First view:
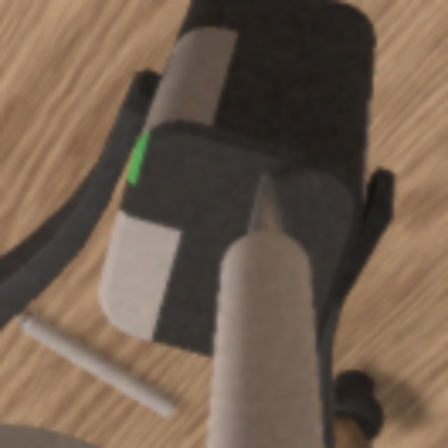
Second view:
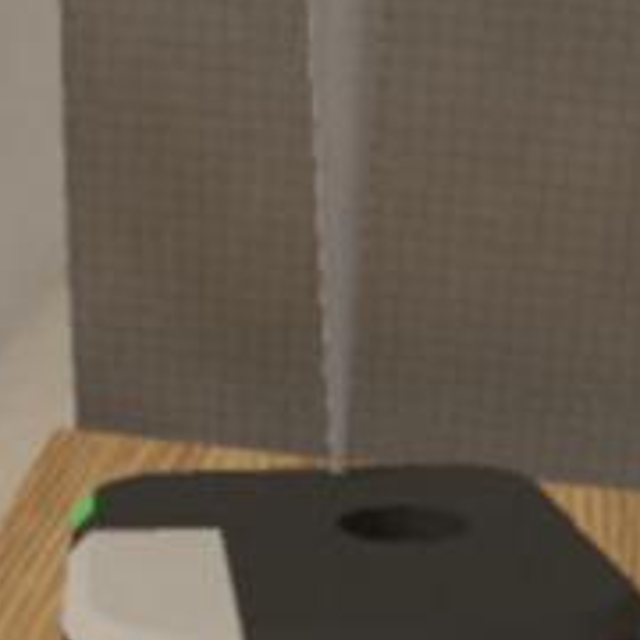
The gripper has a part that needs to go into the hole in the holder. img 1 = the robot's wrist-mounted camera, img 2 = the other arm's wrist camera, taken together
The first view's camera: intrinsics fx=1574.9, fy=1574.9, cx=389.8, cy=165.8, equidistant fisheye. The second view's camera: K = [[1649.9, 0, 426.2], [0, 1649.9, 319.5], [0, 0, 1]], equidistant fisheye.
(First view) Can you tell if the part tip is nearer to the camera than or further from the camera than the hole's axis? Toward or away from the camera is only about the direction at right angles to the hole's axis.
Nearer
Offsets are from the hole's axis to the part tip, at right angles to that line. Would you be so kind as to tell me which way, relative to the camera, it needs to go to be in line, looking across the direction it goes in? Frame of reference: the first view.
Away from the camera
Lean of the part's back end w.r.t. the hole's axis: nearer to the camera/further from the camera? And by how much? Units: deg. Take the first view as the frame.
Nearer, 11 degrees
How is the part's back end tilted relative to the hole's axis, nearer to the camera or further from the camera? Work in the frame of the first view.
Nearer
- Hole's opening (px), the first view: (260, 254)
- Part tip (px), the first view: (266, 176)
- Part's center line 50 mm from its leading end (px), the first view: (265, 330)
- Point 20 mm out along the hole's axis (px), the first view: (245, 339)
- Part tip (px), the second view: (340, 473)
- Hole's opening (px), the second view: (403, 523)
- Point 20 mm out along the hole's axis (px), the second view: (408, 167)
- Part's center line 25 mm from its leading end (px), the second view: (346, 76)
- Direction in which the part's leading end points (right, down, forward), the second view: [-0.01, 1.00, -0.04]
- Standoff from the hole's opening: 0.2 mm
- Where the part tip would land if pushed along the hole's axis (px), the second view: (340, 476)
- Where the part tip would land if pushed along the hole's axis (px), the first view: (266, 175)
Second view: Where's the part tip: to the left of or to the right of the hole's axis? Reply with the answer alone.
Left
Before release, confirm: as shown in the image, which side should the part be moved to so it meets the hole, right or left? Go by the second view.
Right
